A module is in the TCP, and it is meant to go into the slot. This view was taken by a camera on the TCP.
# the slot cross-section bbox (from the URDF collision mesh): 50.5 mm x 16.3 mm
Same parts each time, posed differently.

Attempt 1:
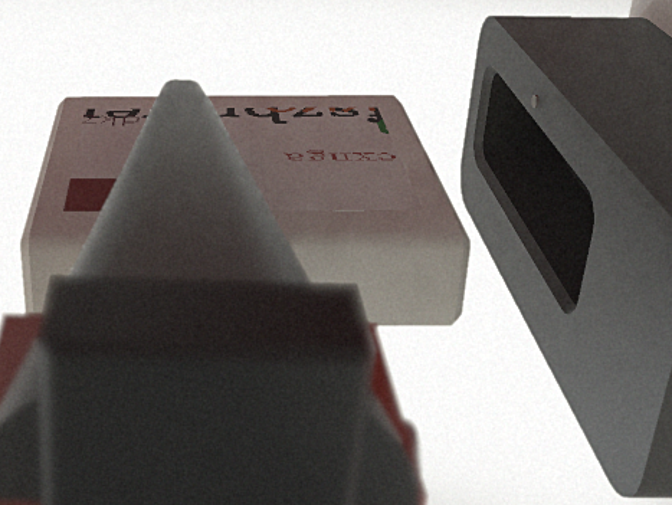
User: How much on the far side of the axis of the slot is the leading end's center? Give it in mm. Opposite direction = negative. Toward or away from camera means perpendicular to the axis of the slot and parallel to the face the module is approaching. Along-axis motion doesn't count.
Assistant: -6.4
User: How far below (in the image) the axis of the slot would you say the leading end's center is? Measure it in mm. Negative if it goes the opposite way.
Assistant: 3.4
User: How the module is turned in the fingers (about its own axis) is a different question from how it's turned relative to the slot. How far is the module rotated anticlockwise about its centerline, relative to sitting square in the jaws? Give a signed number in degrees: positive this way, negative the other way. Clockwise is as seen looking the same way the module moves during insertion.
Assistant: 0
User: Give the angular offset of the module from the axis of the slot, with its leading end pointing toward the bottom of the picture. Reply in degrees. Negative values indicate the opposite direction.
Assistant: -1
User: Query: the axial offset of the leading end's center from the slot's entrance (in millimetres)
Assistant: 16.2

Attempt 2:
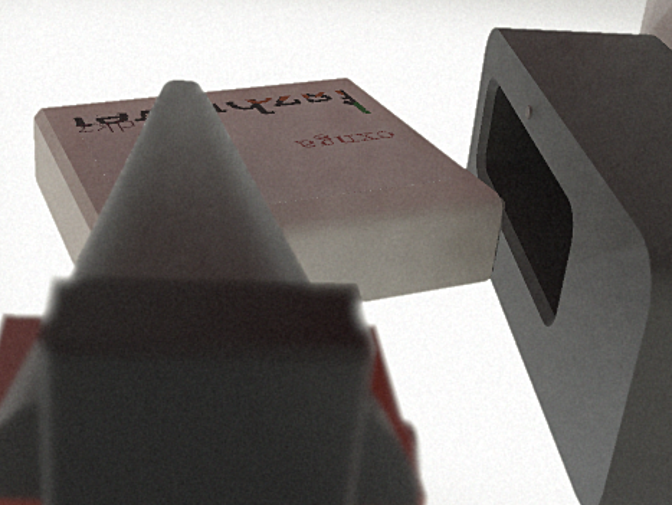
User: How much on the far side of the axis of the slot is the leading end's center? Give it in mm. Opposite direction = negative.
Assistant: 5.1
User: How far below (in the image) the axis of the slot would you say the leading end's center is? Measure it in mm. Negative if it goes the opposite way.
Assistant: -2.1
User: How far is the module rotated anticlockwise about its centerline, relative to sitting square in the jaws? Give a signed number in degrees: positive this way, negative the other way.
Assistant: 0
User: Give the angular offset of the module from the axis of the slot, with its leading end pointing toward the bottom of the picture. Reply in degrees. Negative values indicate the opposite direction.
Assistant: -10
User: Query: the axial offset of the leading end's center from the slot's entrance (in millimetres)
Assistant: 14.4

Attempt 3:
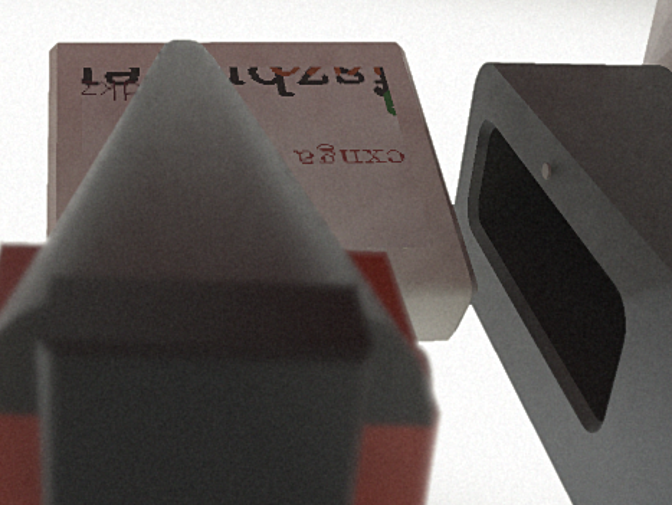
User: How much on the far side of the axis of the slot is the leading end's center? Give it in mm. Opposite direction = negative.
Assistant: 18.4
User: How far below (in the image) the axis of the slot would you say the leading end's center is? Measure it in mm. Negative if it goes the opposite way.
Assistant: -10.1
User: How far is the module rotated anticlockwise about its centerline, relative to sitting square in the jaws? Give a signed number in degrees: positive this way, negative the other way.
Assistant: -24
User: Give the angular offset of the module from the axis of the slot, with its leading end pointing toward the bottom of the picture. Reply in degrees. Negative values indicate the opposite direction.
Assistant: -2
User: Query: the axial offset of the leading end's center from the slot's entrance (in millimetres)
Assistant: 8.4

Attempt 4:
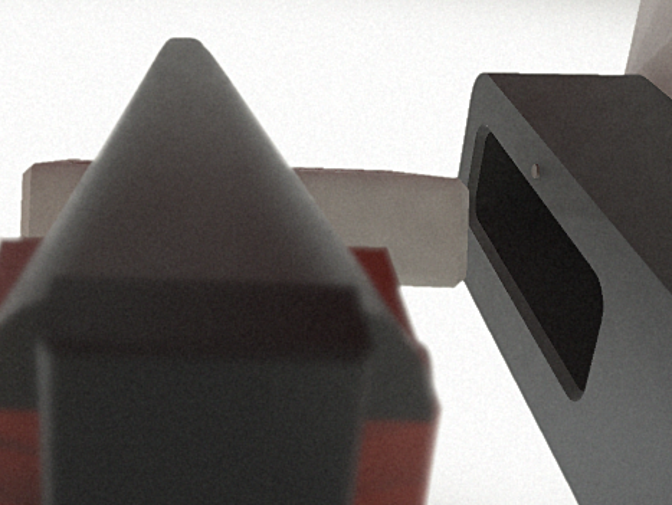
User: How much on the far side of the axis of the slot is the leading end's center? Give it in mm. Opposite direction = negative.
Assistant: 1.2
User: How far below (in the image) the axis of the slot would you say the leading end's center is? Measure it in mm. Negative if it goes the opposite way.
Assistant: -3.5
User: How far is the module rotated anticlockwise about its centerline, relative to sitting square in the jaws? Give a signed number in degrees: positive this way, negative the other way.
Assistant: 25
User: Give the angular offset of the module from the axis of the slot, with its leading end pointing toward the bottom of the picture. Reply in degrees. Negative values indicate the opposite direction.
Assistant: 1
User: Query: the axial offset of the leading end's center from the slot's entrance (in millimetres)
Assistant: 14.1

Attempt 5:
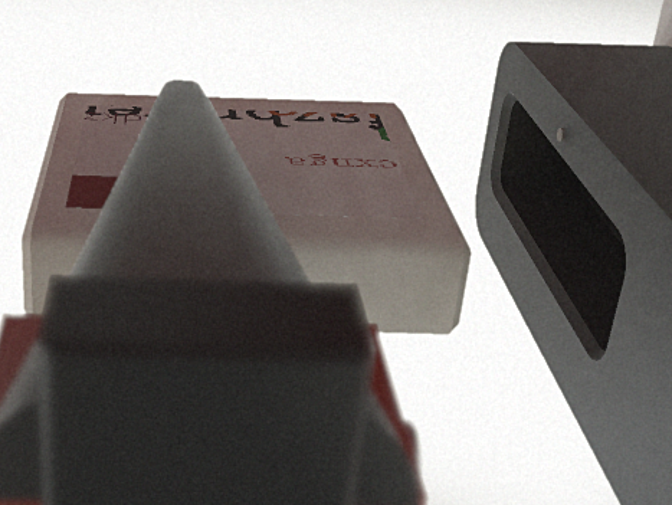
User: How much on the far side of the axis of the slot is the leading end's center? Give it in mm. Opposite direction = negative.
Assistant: 0.1
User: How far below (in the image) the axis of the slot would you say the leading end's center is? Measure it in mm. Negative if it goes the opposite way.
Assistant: -0.3
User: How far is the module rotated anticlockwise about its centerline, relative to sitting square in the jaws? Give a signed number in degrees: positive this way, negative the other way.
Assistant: 0
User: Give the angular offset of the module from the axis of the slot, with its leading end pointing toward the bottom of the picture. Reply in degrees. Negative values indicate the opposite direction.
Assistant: 0
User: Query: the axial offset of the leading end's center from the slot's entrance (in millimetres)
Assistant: 17.7

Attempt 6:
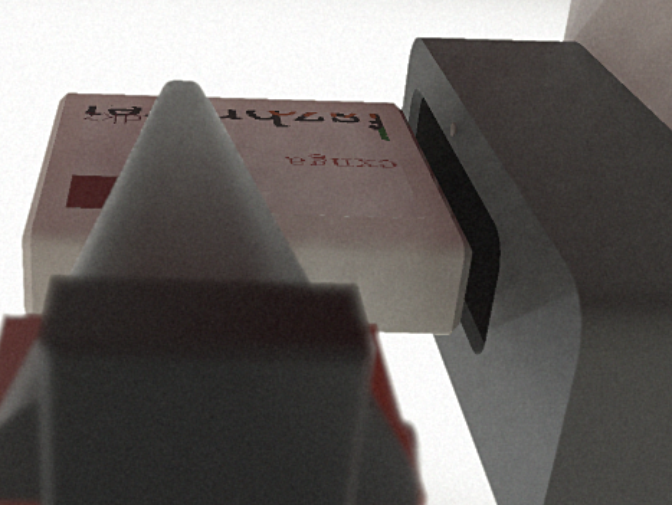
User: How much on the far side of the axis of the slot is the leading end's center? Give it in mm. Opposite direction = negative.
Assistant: 0.0
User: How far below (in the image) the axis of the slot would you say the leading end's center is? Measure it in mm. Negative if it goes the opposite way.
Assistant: 0.0
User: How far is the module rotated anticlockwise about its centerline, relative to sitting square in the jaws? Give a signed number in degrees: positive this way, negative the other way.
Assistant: 0
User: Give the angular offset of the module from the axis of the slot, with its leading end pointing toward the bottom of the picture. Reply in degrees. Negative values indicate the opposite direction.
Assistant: 0
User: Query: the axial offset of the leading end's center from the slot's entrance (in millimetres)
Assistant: 2.4

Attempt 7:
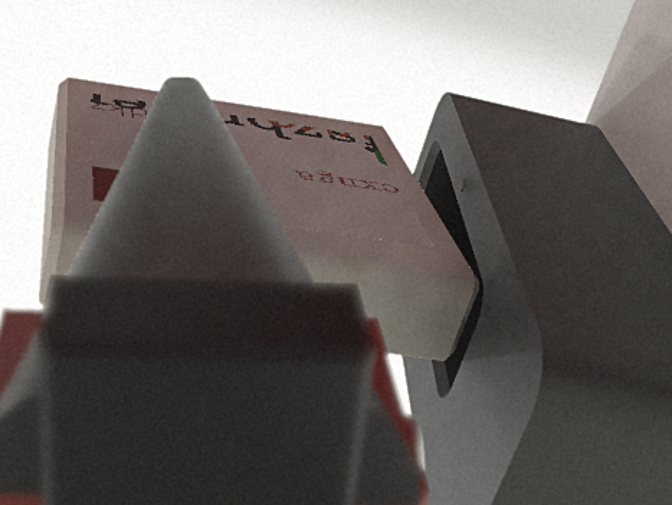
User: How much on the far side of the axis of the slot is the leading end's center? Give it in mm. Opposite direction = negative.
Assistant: -1.9
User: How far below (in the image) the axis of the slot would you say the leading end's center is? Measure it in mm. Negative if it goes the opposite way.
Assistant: -2.7
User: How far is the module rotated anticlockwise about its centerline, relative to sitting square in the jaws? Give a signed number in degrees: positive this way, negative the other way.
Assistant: -1
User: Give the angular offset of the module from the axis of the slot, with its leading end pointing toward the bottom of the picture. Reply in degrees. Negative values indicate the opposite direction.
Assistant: -5
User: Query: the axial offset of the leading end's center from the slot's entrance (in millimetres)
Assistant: 4.4

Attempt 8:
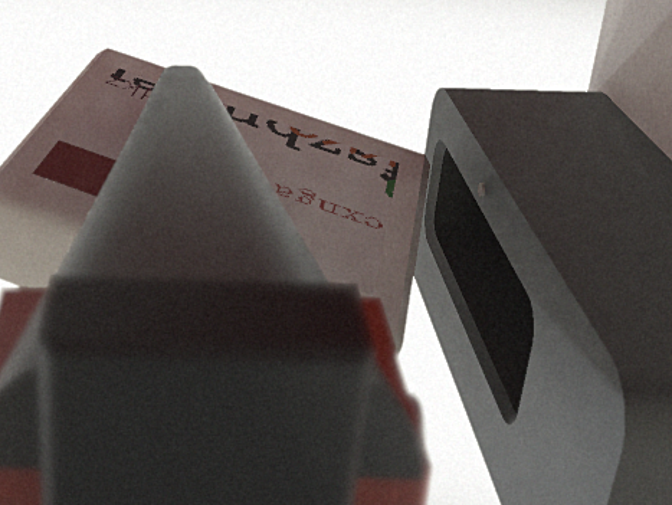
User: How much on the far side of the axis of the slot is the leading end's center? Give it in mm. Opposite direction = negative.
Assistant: -3.1
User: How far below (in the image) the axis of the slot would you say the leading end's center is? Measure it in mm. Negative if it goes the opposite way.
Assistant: 1.6
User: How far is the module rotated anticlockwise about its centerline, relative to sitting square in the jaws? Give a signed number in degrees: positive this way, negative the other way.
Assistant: -5
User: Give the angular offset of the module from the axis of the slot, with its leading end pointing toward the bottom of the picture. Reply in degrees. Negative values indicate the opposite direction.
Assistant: 18
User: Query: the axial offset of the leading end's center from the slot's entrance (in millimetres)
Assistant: 10.1
